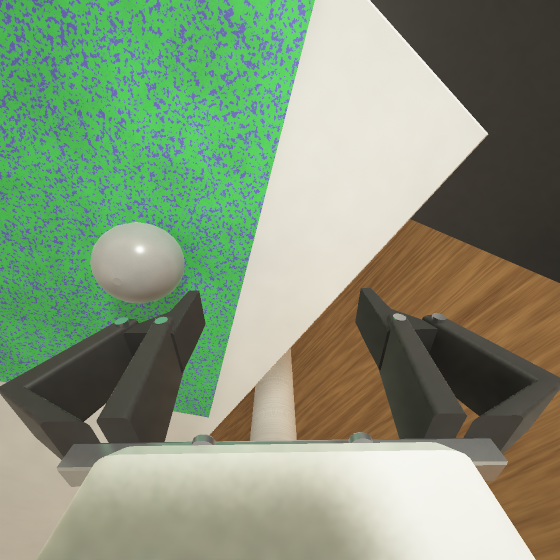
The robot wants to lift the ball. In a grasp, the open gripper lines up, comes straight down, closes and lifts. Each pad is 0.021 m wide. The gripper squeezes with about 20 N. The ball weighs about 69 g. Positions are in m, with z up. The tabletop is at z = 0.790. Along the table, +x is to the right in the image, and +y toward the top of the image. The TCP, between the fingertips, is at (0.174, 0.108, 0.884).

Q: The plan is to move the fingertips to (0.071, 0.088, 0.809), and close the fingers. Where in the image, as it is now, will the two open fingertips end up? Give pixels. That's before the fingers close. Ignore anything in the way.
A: (108, 278) and (203, 277)

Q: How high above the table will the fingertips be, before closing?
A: 0.019 m

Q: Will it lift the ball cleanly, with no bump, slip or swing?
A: Yes

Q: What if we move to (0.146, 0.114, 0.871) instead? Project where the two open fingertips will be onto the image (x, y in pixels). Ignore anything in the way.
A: (156, 286) and (300, 284)

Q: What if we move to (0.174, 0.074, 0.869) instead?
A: (217, 339) and (342, 338)

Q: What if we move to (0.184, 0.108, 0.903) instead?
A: (212, 332) and (392, 329)

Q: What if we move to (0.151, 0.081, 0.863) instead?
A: (182, 325) and (305, 323)

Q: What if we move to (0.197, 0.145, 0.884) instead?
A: (241, 237) and (420, 235)

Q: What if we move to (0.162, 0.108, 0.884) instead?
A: (180, 308) and (335, 306)

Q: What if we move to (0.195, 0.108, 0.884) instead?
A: (243, 308) and (398, 305)

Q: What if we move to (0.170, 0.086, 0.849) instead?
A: (216, 307) and (332, 305)
